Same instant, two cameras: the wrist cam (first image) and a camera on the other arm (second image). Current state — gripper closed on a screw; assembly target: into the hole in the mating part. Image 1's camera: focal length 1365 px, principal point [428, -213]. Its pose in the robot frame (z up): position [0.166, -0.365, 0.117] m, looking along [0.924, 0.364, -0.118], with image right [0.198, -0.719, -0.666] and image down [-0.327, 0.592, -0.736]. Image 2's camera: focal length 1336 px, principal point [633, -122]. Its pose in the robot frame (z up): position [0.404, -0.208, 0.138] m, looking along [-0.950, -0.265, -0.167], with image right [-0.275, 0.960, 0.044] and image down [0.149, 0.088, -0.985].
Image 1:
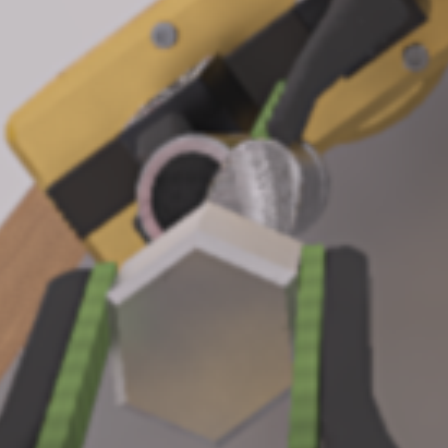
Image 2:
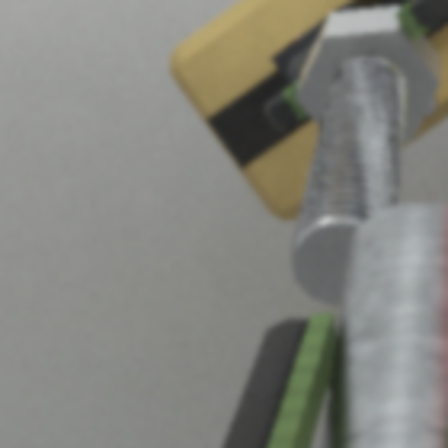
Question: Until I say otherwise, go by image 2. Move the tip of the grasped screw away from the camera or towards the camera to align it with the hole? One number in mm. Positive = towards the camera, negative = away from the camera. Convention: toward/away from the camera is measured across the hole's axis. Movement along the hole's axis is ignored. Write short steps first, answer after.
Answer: Image 2: leading end at [340, 264], hole at [425, 249]
Image 1: leading end at [260, 180], hole at [191, 196]
Let g be the gap along the axis, d the offset away from image 2's camera, and s the offset to the right in image 2
s ≈ -7.8 mm
In image 2 it looks -1.8 mm out along the axis: 0.78 g - 0.63 d - 0.02 s = -1.8
In image 1 it looks -0.9 mm across the axis (down is positive): 0.77 d + 0.64 s = -0.9
Solving: g = 1.8 mm, d = 5.3 mm
=> 5.3

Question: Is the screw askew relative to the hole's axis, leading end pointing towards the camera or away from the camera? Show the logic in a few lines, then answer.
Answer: Leading end at [340, 264]
30 mm back along its center line: [362, 124]
If it were straight, that would be at [373, 51]
The difference has a component of 62.6 px away from the camera
At about 6.15 px/mm, that's 62.6 / 6.15 = 10.2 mm
Its rear end leans asin(10.2 / 30) = 20° that way, so its leading end points towards the camera
=> Towards

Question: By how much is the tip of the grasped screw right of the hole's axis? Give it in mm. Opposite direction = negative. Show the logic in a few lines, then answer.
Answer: Leading end at [340, 264], hole at [425, 249]
Gap along the axis ≈ 1.7 mm
Pushed straight in, it lands at [338, 278]
Its miss has a component of 83.2 px left
Scale that way ≈ 10.62 px/mm
Offset = 83.2 / 10.62 = 7.8 mm
=> -7.8
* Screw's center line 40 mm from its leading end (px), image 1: [217, 306]
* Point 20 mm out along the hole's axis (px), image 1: [115, 206]
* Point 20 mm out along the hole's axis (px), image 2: [439, 97]
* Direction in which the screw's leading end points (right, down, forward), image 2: [0.12, 0.28, -0.95]
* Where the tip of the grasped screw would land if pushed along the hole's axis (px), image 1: [265, 179]
